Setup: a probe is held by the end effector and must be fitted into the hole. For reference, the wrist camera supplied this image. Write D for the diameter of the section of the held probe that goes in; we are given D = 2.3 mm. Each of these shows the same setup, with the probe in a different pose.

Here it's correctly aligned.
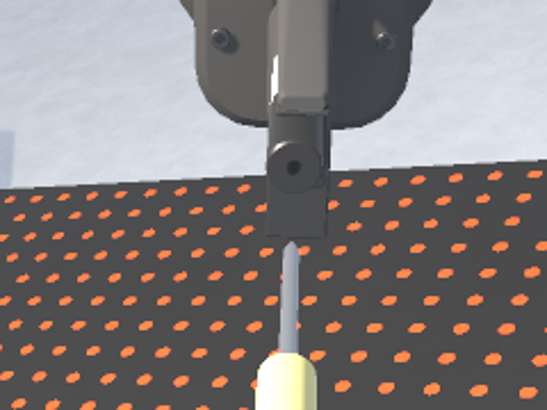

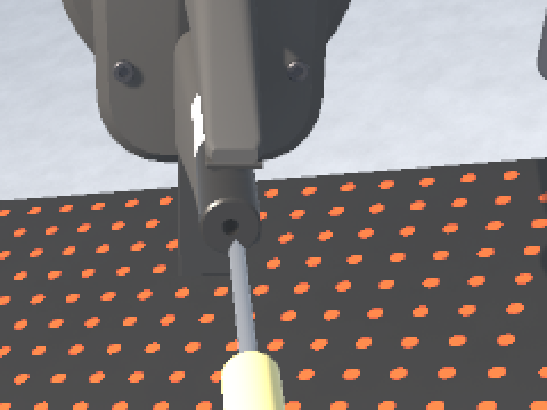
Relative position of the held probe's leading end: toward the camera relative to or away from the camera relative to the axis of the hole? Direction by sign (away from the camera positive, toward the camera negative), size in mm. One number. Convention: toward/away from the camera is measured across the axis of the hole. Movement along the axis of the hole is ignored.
-1.0
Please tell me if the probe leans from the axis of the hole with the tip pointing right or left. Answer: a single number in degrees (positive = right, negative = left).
0
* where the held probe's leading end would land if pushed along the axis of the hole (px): (233, 220)

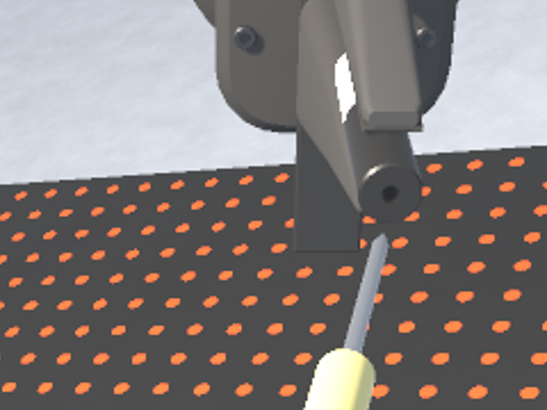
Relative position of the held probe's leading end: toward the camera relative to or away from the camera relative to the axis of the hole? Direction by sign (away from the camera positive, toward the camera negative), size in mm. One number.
5.7
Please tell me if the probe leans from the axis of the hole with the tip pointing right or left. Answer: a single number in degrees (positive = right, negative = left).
12
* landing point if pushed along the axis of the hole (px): (383, 233)

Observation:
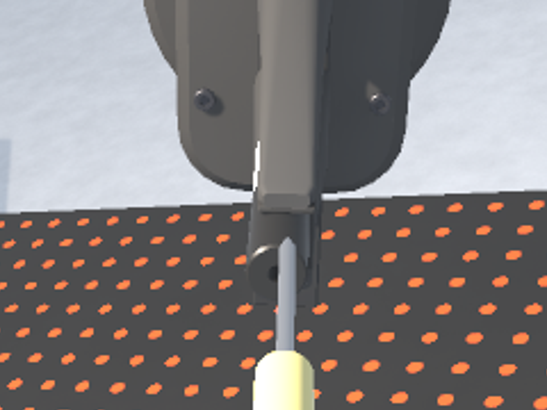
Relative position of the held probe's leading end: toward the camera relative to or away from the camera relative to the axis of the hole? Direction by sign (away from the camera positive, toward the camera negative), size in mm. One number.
-6.0
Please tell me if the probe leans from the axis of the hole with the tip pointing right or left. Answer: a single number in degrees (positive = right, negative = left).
0
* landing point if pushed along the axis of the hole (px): (287, 237)

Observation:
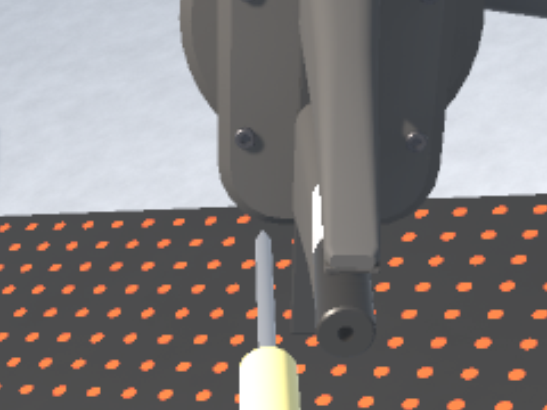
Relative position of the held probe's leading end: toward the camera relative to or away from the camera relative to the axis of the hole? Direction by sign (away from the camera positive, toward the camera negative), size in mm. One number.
-19.4
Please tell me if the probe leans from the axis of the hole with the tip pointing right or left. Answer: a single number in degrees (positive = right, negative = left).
-2
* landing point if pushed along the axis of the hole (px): (263, 220)

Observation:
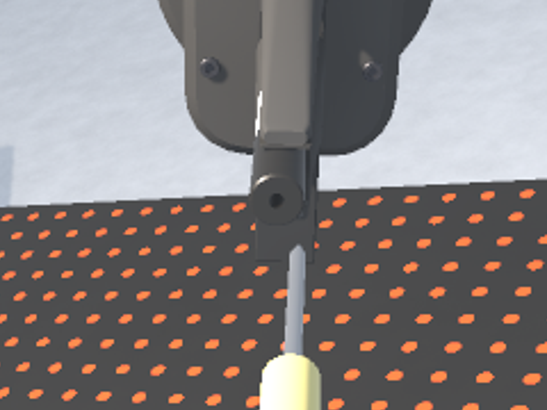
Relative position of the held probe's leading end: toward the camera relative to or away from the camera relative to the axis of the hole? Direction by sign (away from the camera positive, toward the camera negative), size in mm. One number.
-5.9
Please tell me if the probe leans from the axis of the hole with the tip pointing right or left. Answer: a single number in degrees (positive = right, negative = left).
1
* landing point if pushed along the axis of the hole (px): (300, 168)

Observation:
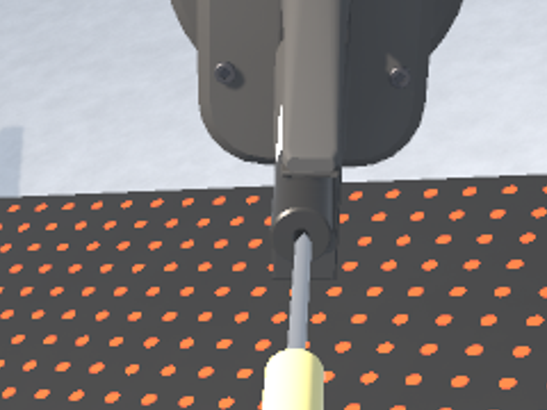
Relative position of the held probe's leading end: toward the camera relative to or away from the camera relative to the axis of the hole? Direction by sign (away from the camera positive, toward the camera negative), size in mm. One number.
-3.1
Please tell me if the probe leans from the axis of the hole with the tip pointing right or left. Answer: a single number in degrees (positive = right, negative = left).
1
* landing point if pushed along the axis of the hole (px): (304, 217)

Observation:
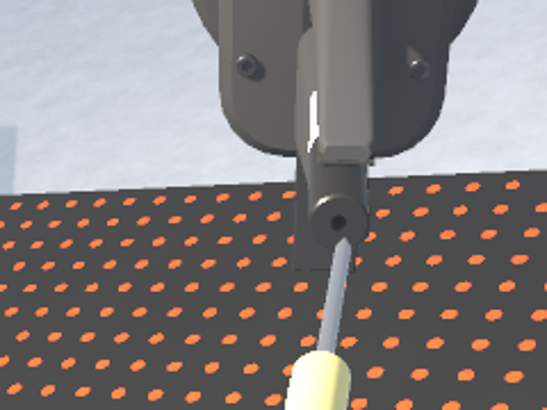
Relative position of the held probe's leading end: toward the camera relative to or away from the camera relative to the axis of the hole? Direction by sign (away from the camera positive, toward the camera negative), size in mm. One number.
-2.2
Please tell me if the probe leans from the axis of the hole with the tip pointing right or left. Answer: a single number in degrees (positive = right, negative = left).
5
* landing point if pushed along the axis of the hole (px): (344, 210)
